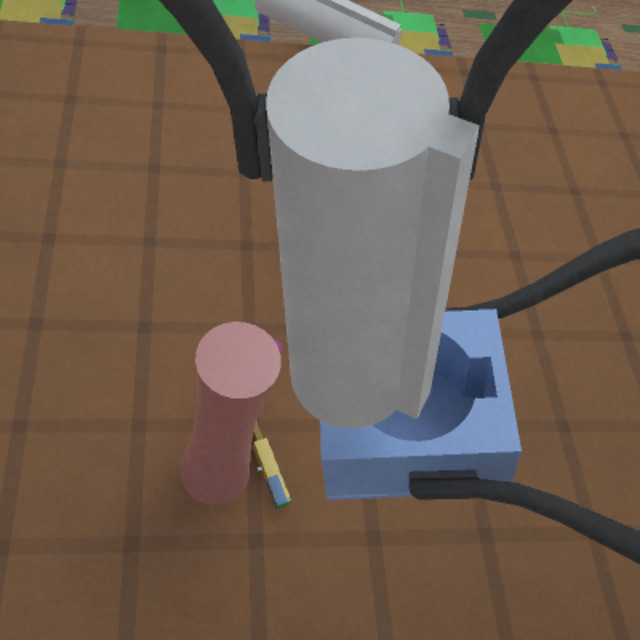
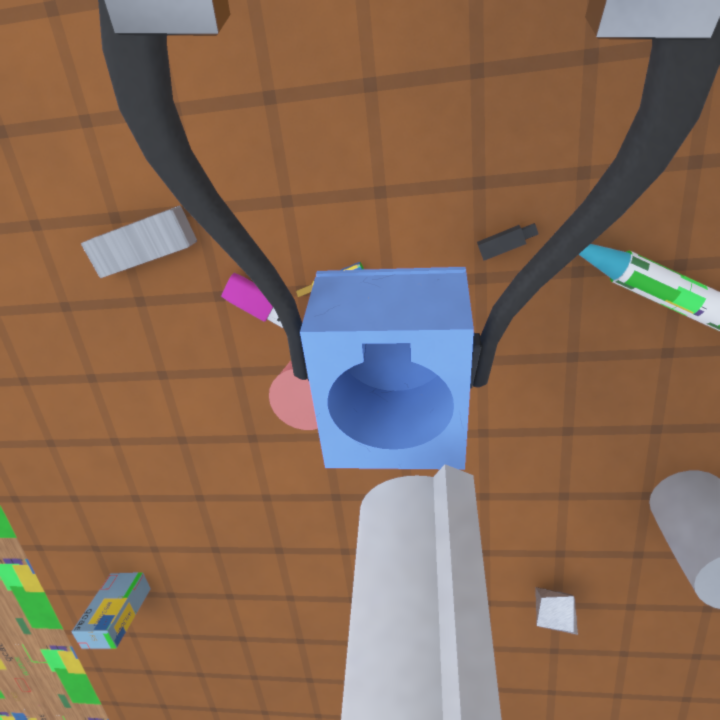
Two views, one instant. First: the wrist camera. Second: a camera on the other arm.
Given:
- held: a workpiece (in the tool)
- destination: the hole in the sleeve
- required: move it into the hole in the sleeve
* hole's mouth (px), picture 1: (413, 380)
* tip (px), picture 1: (350, 370)
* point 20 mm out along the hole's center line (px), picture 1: (415, 344)
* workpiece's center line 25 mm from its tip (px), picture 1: (351, 319)
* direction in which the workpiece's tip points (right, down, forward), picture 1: [0.02, 0.64, 0.77]
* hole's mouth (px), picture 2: (390, 407)
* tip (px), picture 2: (418, 514)
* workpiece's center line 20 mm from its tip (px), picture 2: (419, 587)
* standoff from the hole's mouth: 22.0 mm
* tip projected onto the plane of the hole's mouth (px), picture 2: (418, 449)
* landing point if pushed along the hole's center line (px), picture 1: (353, 408)
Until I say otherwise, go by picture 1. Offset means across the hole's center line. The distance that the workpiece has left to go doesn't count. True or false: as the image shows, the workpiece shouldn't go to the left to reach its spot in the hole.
True
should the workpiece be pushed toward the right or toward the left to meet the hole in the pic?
toward the right
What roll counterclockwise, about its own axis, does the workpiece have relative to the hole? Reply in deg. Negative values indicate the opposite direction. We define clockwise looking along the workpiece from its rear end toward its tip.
-30
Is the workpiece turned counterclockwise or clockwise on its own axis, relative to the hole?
clockwise
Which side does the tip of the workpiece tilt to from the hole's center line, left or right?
left
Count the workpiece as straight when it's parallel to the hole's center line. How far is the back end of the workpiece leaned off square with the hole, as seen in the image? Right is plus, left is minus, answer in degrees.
2°
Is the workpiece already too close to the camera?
Yes
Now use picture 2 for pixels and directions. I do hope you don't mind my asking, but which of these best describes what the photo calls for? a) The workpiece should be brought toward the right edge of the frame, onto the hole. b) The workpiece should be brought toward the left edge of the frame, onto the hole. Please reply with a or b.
b
